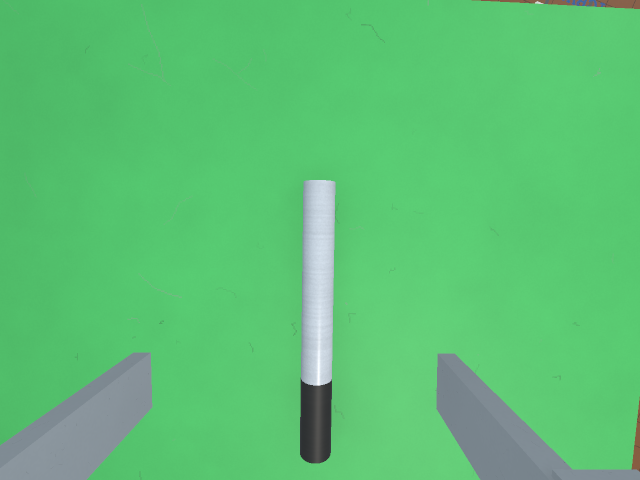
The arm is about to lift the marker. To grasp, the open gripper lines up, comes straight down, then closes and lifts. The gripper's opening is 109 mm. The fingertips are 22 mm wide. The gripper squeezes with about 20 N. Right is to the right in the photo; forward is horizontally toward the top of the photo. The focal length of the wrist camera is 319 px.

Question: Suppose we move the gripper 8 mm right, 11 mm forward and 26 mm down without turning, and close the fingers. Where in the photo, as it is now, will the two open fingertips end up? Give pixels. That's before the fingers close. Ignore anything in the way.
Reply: (199, 327) and (433, 327)

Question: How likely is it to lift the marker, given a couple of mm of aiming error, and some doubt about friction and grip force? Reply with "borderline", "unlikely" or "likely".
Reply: unlikely

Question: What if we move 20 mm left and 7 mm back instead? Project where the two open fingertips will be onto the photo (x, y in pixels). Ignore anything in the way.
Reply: (103, 396) and (383, 397)

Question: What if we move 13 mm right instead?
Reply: (188, 377) and (469, 379)
